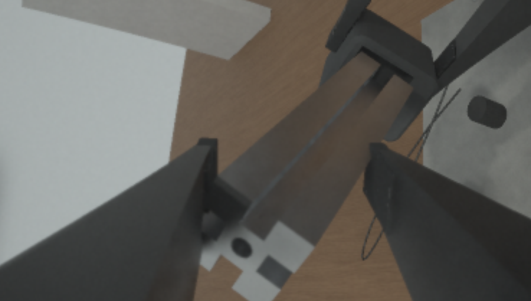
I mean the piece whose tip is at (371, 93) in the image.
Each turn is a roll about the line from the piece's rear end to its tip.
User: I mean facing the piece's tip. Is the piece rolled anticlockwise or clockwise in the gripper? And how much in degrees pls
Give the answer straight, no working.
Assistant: 25.7 degrees anticlockwise
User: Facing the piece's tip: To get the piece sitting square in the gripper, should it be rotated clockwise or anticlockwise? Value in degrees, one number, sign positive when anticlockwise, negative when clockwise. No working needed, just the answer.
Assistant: -25.7
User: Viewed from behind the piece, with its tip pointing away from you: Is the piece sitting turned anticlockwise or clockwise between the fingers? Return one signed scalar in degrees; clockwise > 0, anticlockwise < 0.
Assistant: 25.7
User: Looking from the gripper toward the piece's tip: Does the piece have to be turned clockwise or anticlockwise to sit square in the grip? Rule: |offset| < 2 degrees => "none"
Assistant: Anticlockwise
